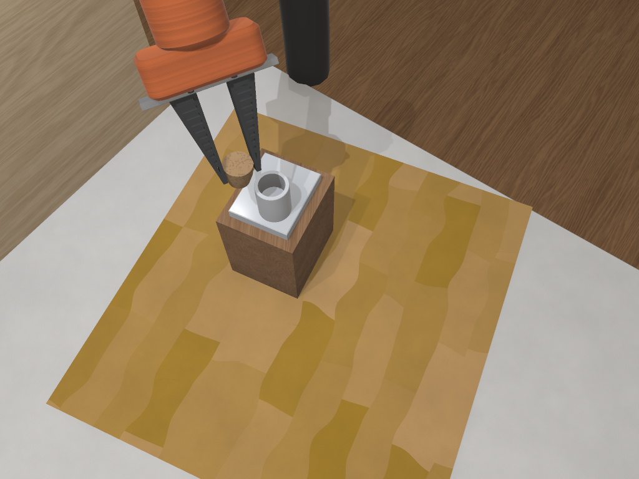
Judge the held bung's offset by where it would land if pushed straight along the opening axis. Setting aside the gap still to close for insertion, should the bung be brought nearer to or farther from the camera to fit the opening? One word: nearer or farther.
farther
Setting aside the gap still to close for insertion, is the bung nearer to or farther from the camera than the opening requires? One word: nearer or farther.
nearer
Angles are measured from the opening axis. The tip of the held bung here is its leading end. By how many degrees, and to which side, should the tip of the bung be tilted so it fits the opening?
5° to the right
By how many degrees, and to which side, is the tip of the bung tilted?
5° to the left
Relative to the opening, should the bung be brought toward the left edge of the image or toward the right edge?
It should be brought toward the right edge.
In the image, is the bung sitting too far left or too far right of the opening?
Left
